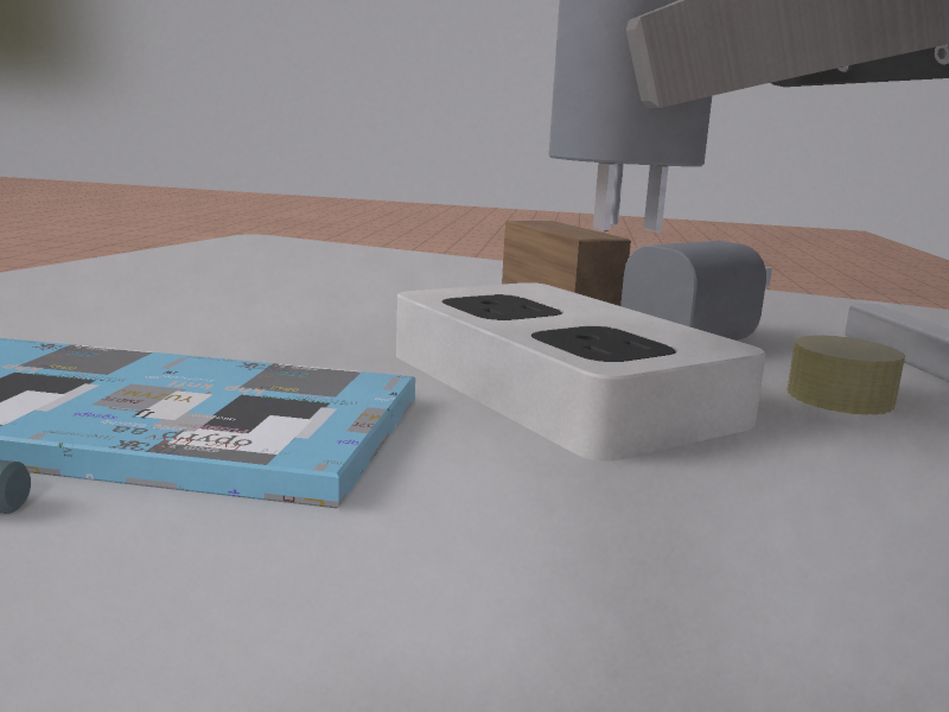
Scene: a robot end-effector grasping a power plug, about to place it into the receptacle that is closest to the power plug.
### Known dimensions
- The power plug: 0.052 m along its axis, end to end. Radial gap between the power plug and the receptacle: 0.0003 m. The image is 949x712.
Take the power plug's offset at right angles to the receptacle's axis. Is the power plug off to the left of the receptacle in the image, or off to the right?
It's off to the right.
